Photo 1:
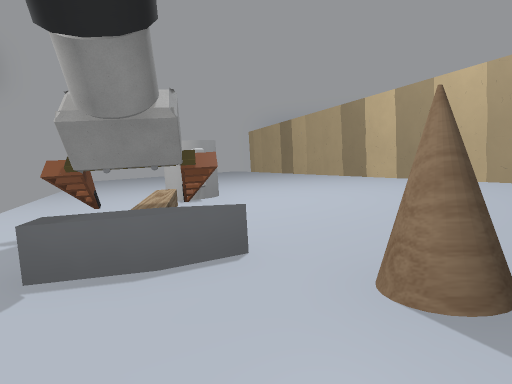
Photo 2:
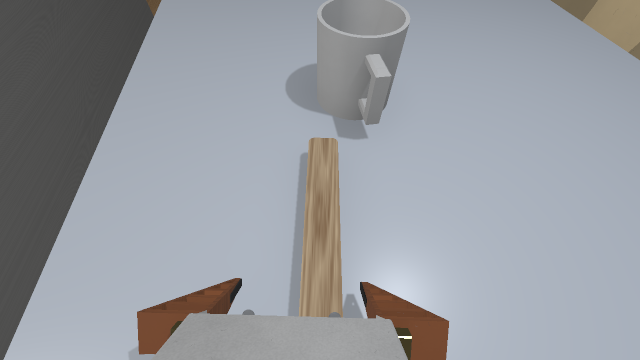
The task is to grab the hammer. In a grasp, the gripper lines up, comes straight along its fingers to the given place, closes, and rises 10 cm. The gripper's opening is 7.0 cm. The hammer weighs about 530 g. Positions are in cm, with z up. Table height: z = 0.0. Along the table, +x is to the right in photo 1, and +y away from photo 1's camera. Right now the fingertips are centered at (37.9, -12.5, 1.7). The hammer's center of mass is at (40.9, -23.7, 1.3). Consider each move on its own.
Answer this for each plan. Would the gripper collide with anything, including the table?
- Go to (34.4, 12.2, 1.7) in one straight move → Yes
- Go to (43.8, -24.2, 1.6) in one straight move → Yes
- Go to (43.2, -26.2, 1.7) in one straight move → Yes
